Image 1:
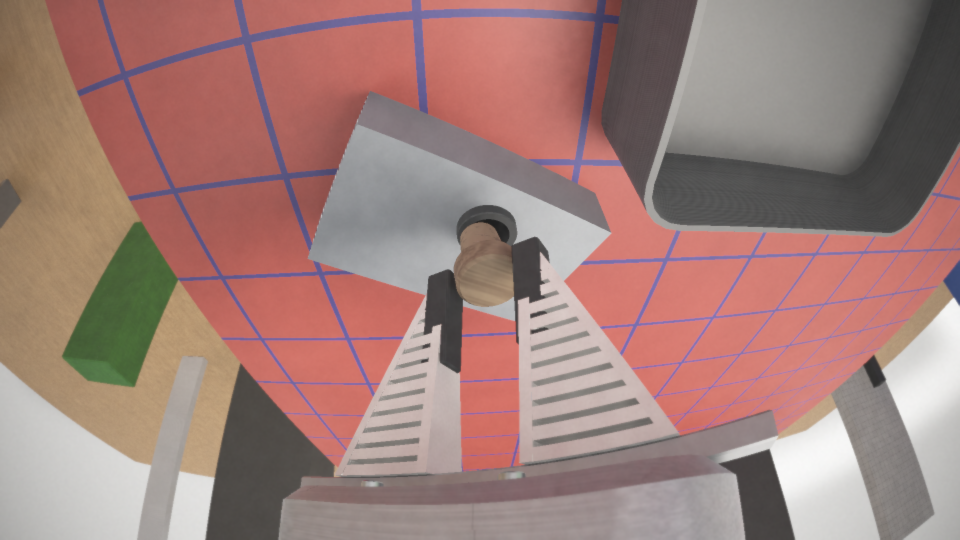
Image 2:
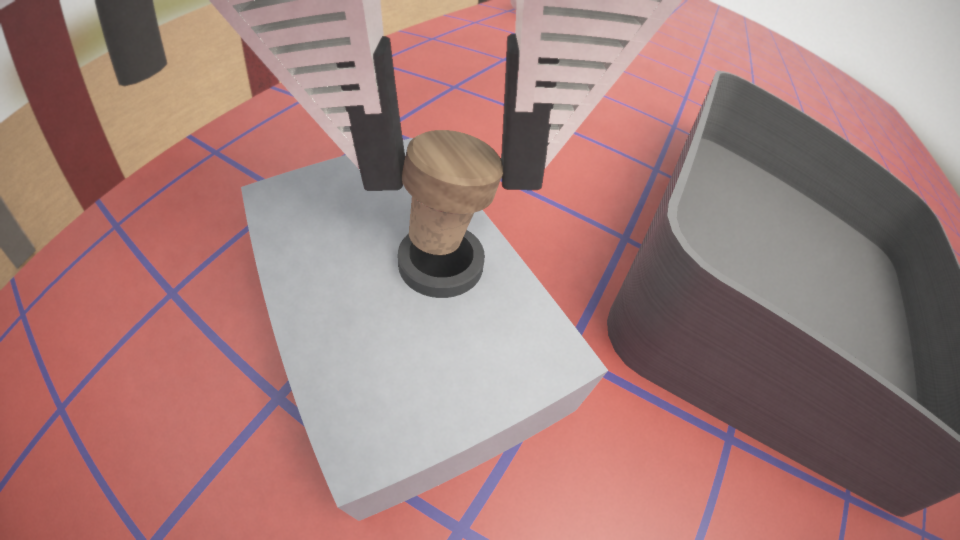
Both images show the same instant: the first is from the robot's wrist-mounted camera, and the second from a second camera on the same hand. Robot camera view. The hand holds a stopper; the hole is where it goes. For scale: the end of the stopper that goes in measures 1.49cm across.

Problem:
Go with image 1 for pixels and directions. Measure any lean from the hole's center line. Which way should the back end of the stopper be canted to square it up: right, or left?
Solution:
It should be canted left.

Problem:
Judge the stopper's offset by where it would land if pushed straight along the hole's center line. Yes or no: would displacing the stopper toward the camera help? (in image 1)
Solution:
No

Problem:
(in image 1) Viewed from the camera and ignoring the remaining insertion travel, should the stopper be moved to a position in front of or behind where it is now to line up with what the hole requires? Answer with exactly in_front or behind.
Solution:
behind

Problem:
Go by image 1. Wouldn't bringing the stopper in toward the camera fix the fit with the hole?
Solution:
No

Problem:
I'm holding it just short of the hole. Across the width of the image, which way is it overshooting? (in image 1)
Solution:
To the left.

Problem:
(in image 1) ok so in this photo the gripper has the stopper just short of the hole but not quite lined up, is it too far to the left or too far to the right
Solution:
too far to the left

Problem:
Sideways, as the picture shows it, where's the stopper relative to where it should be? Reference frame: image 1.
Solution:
Too far left

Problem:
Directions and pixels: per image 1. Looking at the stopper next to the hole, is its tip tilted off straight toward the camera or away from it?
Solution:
Its tip is tilted off away from the camera.

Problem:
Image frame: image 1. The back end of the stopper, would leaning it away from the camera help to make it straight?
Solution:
Yes

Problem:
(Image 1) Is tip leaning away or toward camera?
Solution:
away
